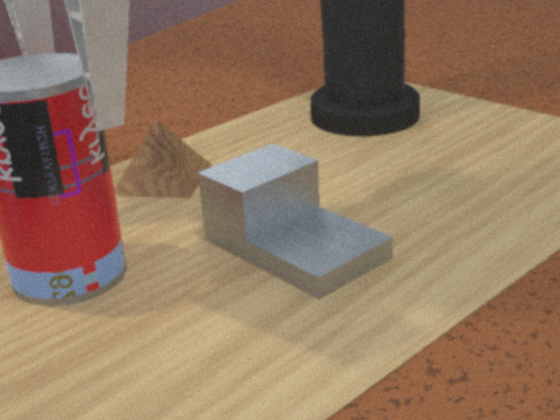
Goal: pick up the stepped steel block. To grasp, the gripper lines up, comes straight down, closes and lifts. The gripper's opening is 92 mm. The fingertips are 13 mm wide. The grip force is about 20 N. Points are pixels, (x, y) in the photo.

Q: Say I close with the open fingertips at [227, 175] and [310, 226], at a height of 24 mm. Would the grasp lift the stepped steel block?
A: Yes.
